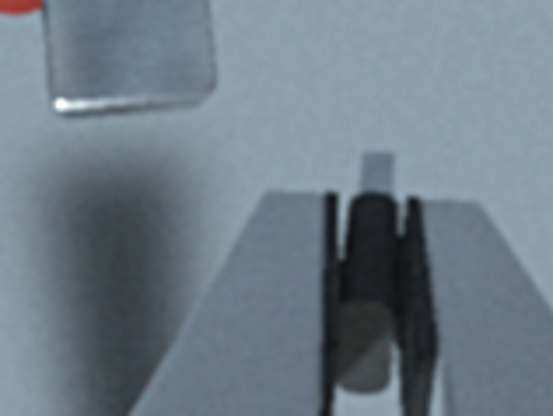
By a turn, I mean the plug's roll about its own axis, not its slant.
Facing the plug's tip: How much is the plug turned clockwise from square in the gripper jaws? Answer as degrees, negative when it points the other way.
3
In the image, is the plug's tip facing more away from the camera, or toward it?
Away
